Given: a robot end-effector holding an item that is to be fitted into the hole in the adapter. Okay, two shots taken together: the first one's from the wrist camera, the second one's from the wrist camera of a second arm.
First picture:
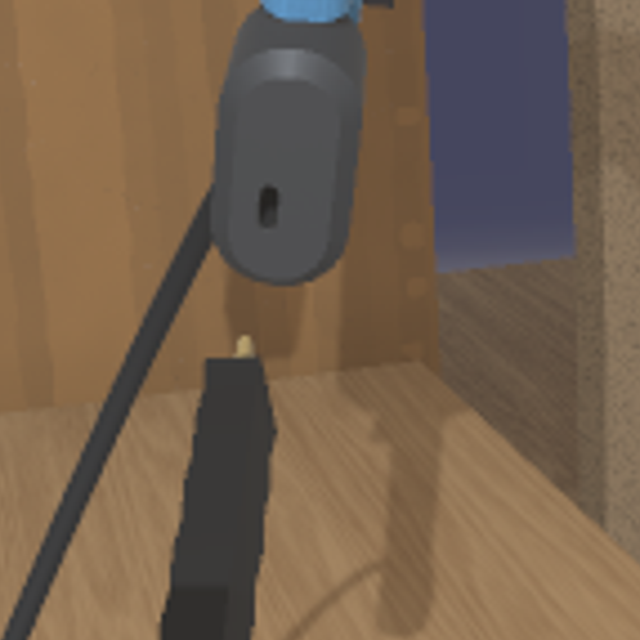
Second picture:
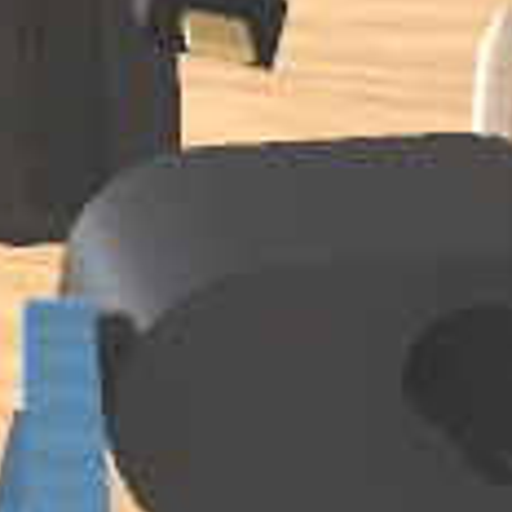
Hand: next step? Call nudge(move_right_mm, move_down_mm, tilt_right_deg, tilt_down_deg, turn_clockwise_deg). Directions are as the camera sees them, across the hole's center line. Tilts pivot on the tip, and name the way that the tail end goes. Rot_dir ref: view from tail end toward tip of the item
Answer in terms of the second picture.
nudge(1.6, -0.6, -8, 0, 12)
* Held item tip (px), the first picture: (247, 353)
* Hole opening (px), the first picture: (268, 208)
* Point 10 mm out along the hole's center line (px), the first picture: (258, 260)
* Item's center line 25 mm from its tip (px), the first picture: (214, 584)
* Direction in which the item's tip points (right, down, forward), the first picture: [0.07, -0.61, 0.79]
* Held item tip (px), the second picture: (221, 51)
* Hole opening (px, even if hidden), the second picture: (375, 228)
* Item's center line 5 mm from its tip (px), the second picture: (214, 24)
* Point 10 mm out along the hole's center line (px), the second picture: (323, 153)
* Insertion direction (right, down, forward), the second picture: [0.14, 0.27, -0.95]
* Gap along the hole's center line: 28 mm
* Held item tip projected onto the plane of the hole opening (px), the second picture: (343, 240)
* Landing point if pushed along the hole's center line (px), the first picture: (274, 194)

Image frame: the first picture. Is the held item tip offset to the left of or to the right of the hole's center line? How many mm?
0 mm
